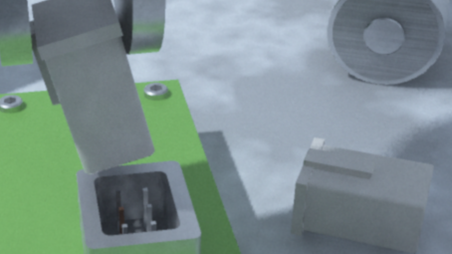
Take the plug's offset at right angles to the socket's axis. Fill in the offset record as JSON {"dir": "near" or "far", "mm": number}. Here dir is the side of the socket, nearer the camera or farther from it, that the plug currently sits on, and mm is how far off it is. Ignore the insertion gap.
{"dir": "far", "mm": 9.6}
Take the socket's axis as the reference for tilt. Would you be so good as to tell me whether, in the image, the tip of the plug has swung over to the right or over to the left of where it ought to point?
It has swung 13.4° over to the right.
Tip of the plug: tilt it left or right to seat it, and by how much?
Left by 13.4°
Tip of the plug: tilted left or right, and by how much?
Right by 13.4°
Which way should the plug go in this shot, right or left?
It should go right.
